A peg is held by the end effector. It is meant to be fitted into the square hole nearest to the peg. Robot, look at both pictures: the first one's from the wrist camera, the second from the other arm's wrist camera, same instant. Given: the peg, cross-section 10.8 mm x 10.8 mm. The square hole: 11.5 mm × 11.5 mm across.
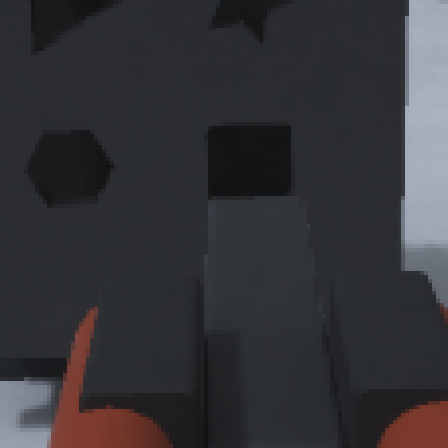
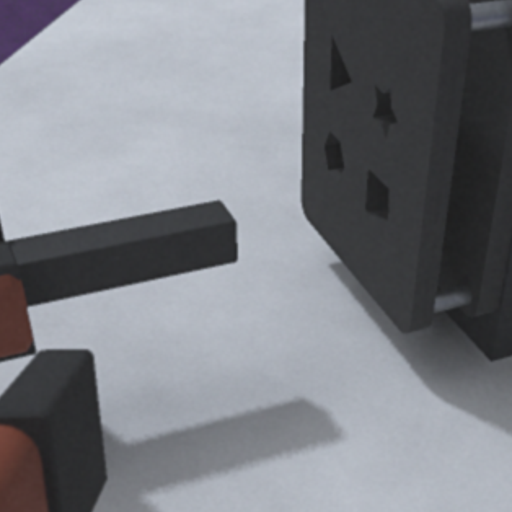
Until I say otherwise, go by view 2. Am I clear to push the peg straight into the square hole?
Yes. It's lined up and straight, so push it straight in.
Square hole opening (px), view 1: x=250, y=166
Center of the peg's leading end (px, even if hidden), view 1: x=256, y=242
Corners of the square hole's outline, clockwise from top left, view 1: x=206, y=125, x=292, y=123, x=293, y=207, x=208, y=208
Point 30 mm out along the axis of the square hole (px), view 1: x=255, y=226
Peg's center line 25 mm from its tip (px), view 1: x=261, y=312
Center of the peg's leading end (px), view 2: x=230, y=230
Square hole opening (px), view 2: x=377, y=201
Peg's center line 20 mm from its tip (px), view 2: x=142, y=248
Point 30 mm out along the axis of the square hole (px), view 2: x=258, y=225
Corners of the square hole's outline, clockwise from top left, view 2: x=368, y=167, x=390, y=190, x=386, y=234, x=365, y=211
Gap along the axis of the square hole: 37 mm
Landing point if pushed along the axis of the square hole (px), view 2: x=377, y=200
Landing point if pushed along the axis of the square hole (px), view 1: x=249, y=166
